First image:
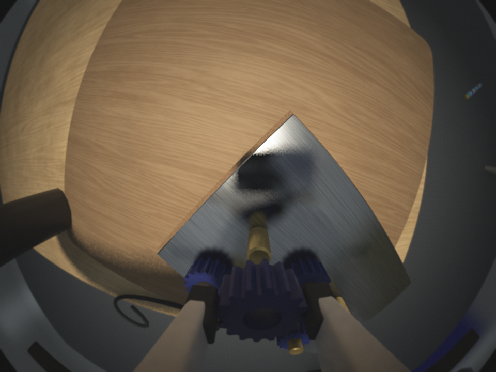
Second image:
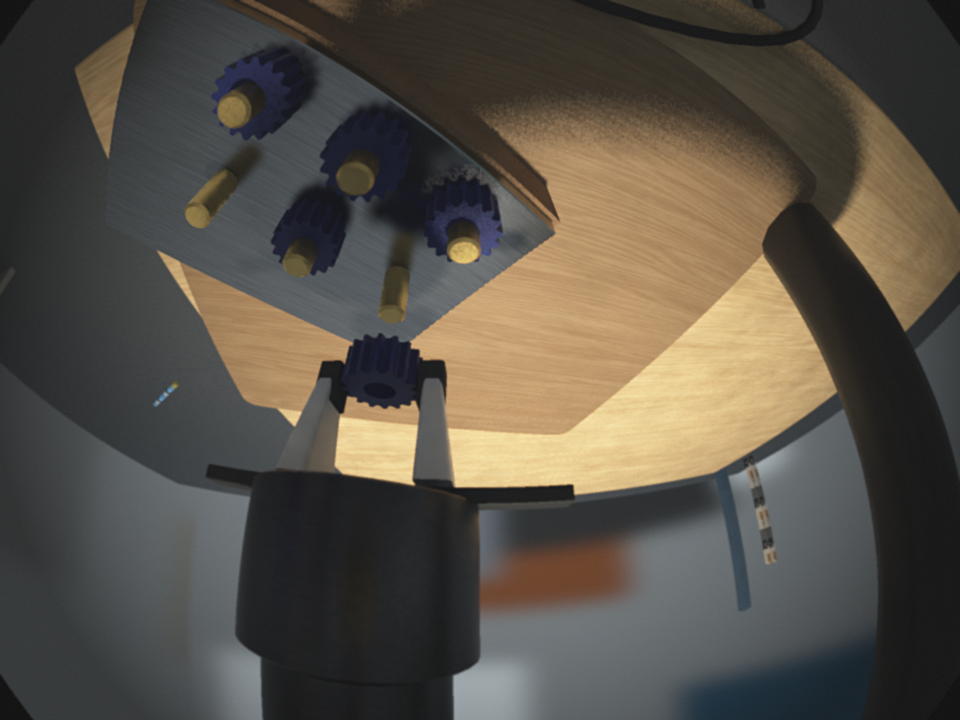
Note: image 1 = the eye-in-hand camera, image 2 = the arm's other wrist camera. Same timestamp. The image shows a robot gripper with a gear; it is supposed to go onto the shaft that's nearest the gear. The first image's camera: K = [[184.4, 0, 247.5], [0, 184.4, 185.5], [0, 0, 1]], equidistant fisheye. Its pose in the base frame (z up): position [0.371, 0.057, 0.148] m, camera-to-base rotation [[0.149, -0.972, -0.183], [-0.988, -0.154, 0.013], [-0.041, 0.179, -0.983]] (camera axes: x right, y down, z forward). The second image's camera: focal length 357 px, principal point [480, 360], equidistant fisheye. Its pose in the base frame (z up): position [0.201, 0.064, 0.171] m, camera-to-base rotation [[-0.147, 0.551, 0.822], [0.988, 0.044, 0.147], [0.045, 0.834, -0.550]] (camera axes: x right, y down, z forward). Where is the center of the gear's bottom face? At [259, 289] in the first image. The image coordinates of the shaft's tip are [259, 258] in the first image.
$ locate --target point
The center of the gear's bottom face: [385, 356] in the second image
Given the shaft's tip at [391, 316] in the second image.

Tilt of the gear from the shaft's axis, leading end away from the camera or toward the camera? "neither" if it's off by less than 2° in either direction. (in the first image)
neither
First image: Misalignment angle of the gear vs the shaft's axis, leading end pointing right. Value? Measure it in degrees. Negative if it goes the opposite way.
-2
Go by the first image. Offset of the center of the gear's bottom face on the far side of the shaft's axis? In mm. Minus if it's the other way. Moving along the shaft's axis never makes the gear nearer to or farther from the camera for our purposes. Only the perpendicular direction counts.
+1
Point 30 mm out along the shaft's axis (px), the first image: [259, 302]
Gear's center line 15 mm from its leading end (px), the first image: [262, 318]
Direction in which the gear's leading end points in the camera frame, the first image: [0.00, -0.19, 0.98]
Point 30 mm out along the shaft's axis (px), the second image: [384, 375]
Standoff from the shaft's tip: 22 mm
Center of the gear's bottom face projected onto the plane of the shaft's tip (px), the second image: [390, 315]
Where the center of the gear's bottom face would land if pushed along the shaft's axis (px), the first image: [259, 260]
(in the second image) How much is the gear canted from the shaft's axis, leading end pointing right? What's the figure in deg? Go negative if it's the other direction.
+2
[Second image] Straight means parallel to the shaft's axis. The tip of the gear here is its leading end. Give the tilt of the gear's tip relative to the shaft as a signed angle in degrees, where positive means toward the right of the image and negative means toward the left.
+2°
